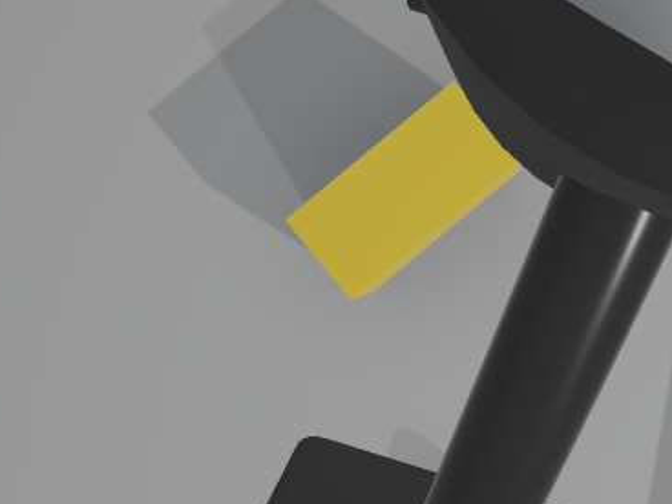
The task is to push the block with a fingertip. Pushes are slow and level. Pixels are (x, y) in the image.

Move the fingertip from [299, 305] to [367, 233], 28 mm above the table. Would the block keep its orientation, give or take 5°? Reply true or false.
true
